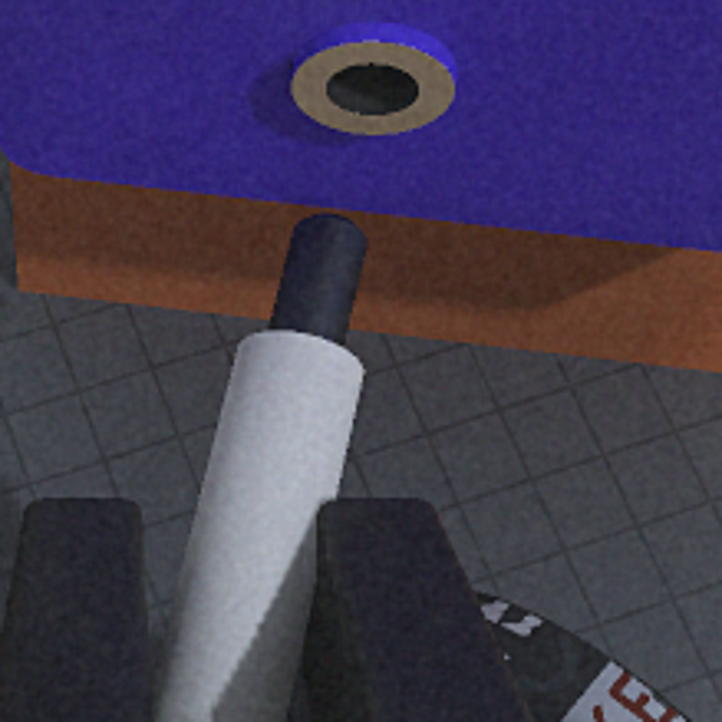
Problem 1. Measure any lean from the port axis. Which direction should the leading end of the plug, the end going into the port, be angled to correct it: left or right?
left
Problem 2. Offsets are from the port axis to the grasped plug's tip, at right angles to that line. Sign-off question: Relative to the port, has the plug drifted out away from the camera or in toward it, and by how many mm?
Out away from the camera, 15.0 mm
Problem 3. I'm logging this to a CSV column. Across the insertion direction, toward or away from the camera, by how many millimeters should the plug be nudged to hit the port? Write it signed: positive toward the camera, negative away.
15.0
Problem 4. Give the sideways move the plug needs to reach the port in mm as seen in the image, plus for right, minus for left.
+1.9 mm
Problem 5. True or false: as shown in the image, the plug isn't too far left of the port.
False
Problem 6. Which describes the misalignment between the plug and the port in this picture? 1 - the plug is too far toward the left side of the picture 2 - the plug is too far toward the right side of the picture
1
